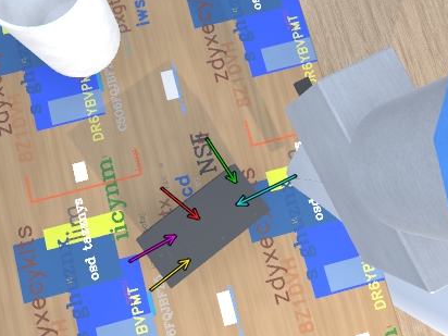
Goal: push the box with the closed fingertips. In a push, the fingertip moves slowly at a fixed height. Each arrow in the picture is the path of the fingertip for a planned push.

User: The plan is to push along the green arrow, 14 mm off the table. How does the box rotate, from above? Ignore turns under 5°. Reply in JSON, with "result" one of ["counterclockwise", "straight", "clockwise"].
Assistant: {"result": "clockwise"}

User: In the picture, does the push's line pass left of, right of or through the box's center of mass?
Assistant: Right of it

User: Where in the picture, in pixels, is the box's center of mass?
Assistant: (202, 221)

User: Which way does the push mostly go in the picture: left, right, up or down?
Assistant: down

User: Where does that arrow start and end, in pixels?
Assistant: From (207, 139) to (235, 182)
